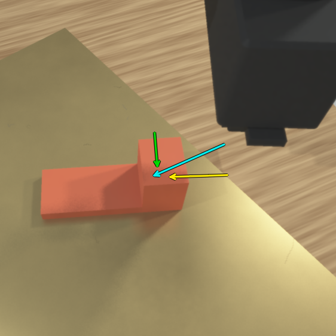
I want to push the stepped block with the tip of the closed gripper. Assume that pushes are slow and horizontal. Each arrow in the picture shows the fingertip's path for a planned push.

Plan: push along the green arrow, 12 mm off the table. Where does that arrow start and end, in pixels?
From (154, 132) to (157, 166)

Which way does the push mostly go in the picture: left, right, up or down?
down

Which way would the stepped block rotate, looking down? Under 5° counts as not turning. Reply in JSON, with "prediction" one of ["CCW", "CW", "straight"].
{"prediction": "CW"}
